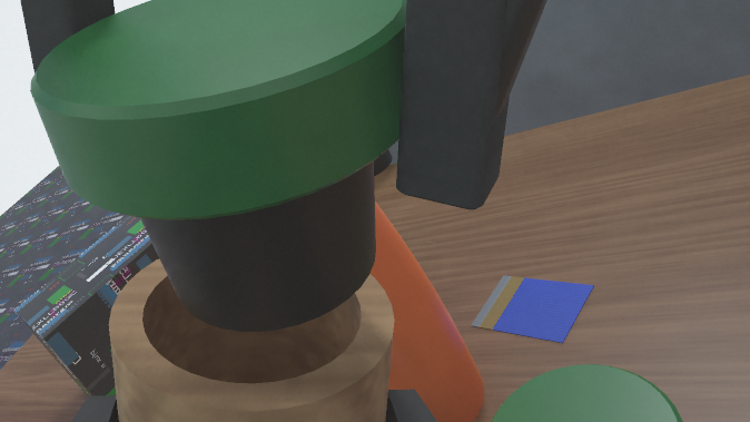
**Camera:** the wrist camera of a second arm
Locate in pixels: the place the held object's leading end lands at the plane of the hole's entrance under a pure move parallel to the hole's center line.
(273, 313)
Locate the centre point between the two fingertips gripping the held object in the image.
(239, 138)
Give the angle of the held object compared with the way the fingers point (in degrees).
10°
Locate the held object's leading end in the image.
(274, 258)
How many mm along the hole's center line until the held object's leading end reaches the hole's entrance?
9.9 mm
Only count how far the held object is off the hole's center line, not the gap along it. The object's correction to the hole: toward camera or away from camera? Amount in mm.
Away from camera, 1.7 mm.
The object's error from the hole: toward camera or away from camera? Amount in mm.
Toward camera, 1.7 mm.
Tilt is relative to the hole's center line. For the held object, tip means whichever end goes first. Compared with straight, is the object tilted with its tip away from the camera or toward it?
It's tilted with its tip away from the camera.
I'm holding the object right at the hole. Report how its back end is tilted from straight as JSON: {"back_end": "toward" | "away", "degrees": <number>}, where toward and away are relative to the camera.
{"back_end": "toward", "degrees": 6}
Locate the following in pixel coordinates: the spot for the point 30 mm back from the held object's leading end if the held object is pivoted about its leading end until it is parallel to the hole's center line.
(275, 61)
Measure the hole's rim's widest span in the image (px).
218 px
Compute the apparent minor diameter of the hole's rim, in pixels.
132 px
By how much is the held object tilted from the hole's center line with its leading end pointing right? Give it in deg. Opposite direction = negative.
11
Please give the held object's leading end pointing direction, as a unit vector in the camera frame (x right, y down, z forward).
[0.19, 0.87, 0.46]
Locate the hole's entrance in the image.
(252, 306)
